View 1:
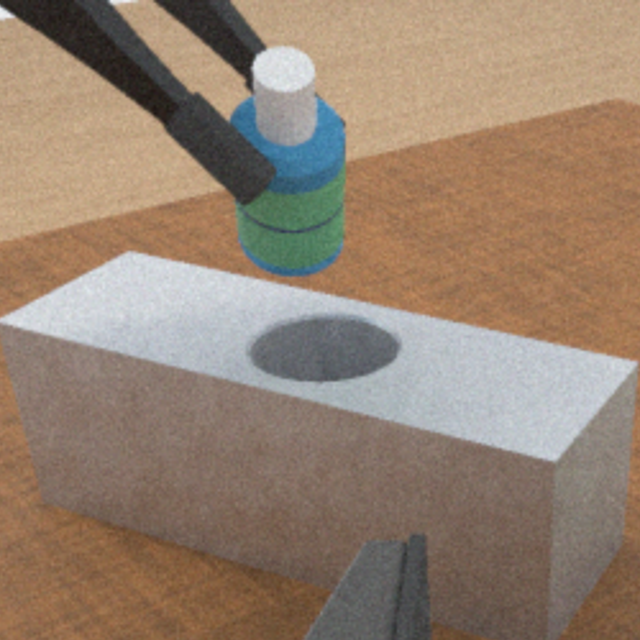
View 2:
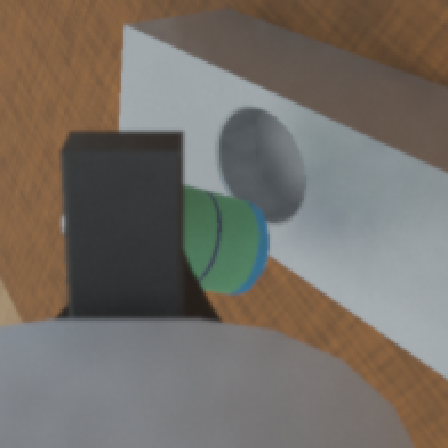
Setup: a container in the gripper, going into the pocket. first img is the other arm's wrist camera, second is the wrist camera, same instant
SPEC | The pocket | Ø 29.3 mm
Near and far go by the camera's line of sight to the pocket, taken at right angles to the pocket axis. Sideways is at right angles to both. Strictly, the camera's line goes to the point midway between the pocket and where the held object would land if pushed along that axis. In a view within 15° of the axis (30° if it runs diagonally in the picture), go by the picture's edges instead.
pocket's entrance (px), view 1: (324, 346)
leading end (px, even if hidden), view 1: (291, 242)
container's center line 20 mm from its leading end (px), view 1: (288, 168)
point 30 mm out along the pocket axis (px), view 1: (311, 195)
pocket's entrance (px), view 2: (257, 166)
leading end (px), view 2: (245, 248)
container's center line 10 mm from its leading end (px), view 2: (209, 240)
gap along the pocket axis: 15.3 mm
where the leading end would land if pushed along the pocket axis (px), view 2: (290, 227)
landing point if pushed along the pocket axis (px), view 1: (298, 313)
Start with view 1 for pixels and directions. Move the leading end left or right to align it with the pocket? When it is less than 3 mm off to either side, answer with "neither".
right
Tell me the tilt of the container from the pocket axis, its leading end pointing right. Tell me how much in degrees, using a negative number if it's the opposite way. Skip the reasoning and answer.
-2
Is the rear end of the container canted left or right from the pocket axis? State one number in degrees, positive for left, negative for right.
-2
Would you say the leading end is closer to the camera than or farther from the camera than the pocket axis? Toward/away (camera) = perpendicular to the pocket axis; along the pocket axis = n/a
farther
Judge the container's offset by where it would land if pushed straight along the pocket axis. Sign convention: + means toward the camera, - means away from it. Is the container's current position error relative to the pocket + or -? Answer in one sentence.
The error is -.
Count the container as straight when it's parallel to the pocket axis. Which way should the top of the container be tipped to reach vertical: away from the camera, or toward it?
away
